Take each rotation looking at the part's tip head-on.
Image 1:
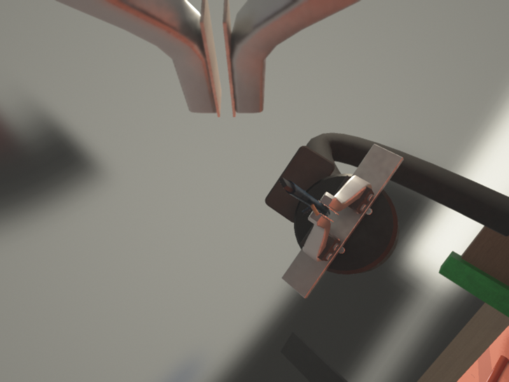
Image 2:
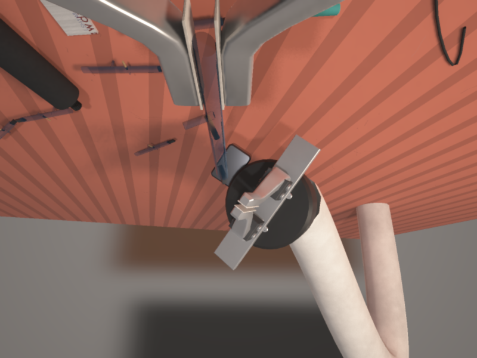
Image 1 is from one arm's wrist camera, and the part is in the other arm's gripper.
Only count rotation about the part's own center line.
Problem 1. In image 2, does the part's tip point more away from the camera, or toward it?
Away
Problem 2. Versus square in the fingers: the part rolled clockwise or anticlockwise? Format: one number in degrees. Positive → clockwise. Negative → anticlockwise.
24.2
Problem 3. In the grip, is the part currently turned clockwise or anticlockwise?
Clockwise
